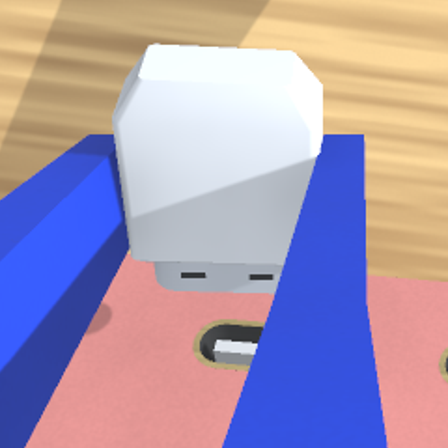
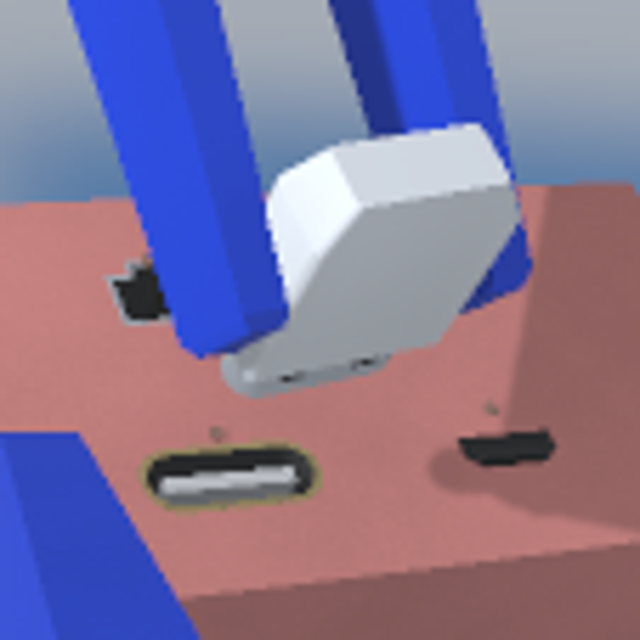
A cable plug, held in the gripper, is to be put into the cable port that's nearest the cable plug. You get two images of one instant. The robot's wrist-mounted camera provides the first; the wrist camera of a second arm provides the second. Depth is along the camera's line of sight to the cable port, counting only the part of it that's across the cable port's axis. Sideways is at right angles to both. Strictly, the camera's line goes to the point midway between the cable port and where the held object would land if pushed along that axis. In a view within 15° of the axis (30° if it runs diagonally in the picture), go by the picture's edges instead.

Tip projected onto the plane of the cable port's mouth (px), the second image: [254, 463]
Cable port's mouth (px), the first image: [268, 347]

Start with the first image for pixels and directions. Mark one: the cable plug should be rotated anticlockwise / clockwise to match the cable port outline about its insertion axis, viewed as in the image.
clockwise
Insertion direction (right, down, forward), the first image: [-0.05, 0.72, 0.69]

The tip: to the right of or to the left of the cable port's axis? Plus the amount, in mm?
Left, 3.9 mm

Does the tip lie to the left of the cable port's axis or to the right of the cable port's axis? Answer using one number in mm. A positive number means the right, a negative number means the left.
-3.9

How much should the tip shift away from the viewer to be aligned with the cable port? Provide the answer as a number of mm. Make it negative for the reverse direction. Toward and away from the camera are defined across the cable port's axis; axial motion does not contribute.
0.3

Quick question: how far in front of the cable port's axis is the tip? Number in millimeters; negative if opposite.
0.3

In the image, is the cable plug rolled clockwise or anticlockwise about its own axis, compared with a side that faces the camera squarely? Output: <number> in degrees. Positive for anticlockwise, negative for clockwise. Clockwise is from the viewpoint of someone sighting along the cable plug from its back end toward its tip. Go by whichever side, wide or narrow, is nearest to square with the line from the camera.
-9
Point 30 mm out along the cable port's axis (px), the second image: [308, 321]
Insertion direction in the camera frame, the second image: [-0.20, 0.61, 0.77]
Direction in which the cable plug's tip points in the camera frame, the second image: [-0.19, 0.51, 0.84]
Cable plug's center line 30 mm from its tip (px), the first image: [222, 118]
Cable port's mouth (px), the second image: [232, 475]
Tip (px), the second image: [305, 361]
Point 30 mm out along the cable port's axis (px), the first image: [251, 228]
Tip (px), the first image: [231, 276]
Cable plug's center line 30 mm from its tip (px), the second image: [393, 212]
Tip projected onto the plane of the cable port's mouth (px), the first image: [244, 353]

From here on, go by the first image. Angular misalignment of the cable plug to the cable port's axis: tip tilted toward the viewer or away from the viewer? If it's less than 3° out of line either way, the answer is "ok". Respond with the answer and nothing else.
Toward

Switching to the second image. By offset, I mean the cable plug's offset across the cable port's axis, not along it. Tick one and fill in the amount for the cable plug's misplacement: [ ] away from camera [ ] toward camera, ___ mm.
Away from camera, 3.5 mm

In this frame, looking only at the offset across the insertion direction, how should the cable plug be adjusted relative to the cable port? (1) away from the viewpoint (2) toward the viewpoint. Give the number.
2
